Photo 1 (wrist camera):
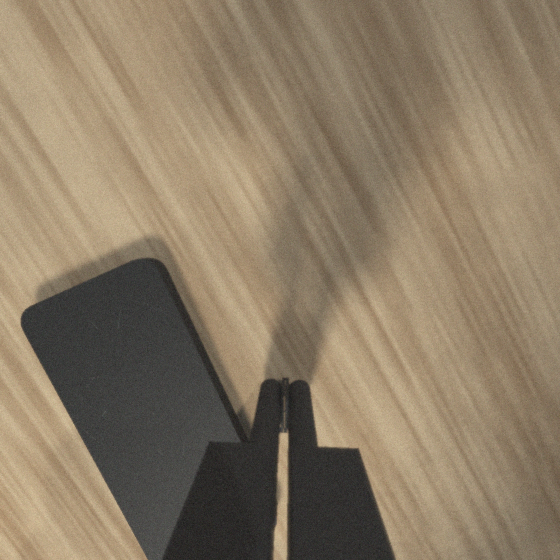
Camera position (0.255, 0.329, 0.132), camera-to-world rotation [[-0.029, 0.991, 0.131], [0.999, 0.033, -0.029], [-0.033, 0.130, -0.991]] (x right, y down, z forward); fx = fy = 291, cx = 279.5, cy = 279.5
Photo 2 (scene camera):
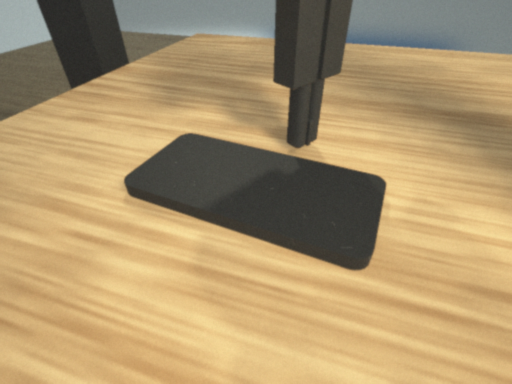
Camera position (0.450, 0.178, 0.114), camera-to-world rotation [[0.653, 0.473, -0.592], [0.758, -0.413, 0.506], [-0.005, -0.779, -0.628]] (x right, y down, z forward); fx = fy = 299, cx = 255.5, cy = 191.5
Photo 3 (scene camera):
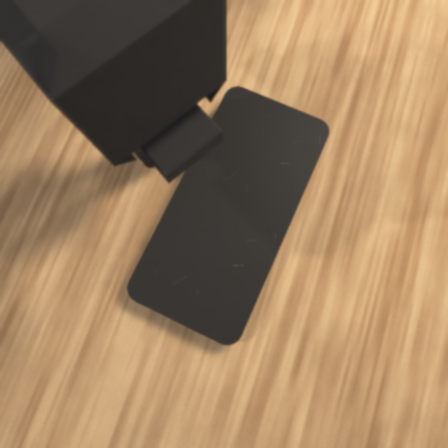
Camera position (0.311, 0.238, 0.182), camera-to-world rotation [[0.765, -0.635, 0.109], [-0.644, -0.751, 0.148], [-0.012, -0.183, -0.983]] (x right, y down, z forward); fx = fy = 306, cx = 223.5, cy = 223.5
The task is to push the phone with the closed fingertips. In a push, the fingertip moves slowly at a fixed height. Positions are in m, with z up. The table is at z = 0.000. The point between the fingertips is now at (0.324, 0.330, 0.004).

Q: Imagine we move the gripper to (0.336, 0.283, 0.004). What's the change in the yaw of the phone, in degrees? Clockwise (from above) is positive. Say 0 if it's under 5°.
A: 0
